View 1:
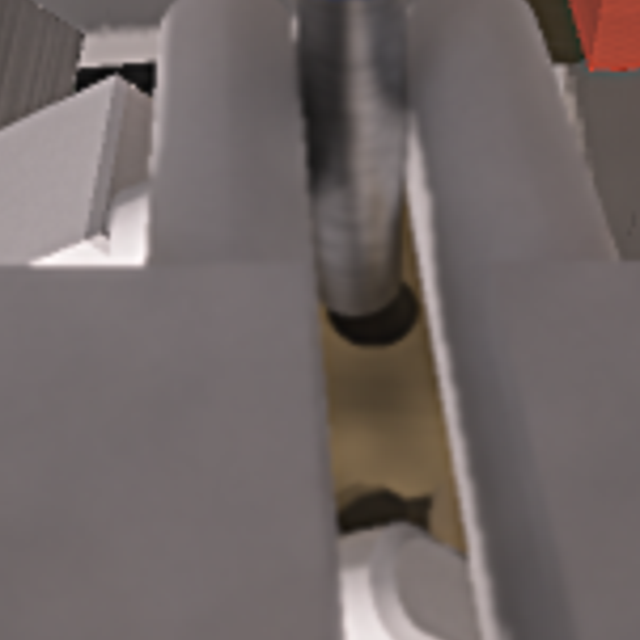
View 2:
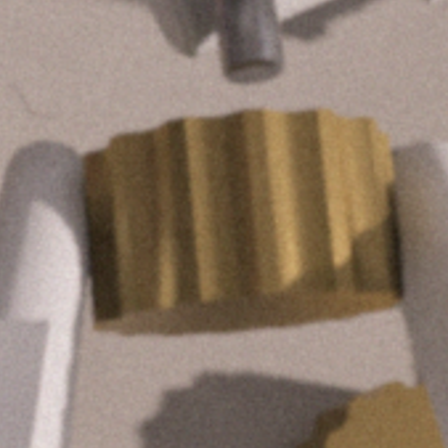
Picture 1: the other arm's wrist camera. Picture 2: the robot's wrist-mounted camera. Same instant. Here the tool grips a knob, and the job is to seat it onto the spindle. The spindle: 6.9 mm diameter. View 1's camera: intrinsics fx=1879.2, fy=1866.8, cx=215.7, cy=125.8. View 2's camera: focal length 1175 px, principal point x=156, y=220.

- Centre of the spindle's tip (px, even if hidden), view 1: x=354, y=280
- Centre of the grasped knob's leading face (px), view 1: x=372, y=308
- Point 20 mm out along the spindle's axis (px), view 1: x=356, y=422
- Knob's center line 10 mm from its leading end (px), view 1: x=373, y=376
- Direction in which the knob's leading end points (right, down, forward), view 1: [-0.07, -0.63, -0.78]
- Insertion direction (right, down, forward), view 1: [-0.06, -0.64, -0.76]
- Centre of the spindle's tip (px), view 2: x=253, y=75
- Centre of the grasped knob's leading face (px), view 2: x=232, y=153
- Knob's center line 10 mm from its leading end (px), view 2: x=241, y=245
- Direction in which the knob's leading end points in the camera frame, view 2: [-0.08, -0.98, 0.20]
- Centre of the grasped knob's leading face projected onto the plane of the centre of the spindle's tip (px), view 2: x=223, y=81
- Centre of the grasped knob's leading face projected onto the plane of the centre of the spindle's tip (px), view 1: x=372, y=246
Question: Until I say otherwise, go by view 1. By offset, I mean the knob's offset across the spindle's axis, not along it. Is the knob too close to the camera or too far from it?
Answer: Too far
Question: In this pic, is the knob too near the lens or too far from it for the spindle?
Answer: Too far
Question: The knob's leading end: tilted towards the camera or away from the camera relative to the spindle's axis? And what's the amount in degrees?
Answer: 1.3° towards
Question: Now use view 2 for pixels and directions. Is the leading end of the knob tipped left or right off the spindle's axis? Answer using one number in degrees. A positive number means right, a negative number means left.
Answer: 1.4
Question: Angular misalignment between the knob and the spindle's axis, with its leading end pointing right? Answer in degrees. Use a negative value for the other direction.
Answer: 1.4
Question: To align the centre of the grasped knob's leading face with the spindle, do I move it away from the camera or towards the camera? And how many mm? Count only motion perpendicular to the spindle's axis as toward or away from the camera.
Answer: 0.7 mm towards
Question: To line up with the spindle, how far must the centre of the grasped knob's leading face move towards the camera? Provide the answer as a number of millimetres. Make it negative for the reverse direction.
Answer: 0.7
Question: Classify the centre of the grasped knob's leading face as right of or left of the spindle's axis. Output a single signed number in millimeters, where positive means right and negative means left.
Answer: -3.3
